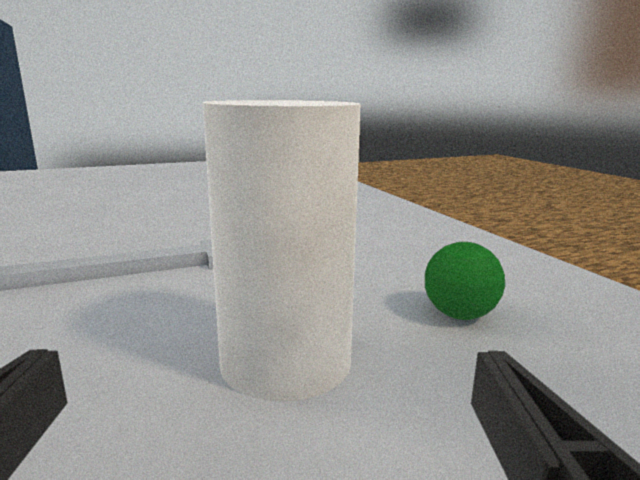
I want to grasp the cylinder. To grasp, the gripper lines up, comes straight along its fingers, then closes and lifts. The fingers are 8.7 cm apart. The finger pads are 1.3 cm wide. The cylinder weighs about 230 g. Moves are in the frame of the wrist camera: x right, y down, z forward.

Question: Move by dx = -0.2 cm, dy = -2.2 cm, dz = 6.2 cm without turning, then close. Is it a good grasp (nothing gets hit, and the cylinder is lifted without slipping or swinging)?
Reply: No
